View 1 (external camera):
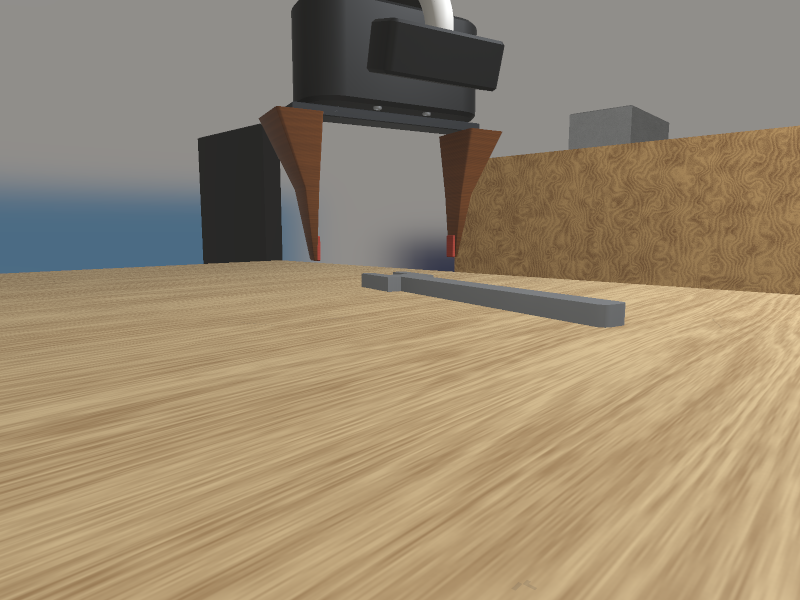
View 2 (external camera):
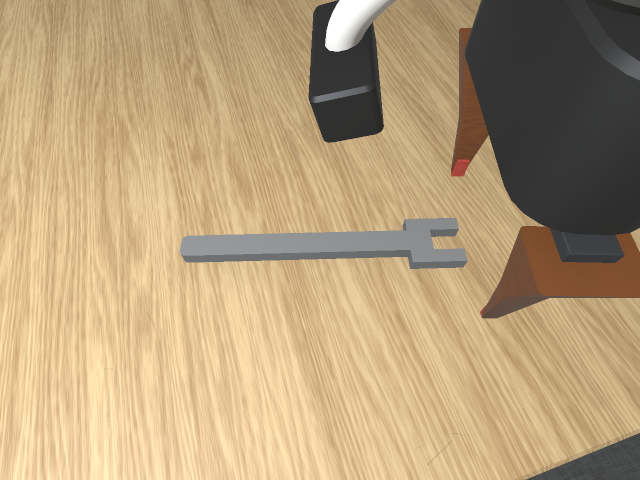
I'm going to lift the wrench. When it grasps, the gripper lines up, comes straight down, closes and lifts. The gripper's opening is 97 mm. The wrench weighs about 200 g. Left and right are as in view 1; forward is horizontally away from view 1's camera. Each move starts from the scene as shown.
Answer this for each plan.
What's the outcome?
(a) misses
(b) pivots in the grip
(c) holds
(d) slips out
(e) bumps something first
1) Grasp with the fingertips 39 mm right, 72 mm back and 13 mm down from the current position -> c
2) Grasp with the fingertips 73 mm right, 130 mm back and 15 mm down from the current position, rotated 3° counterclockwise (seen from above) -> c
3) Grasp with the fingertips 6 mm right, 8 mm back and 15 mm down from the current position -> c
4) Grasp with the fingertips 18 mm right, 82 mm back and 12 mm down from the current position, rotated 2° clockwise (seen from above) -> c
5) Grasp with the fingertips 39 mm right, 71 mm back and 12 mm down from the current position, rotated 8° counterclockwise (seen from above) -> c
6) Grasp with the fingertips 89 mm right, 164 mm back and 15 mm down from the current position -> a
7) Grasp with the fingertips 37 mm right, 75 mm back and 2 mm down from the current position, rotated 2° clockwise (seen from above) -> a
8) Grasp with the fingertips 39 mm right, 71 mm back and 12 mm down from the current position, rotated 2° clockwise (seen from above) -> c
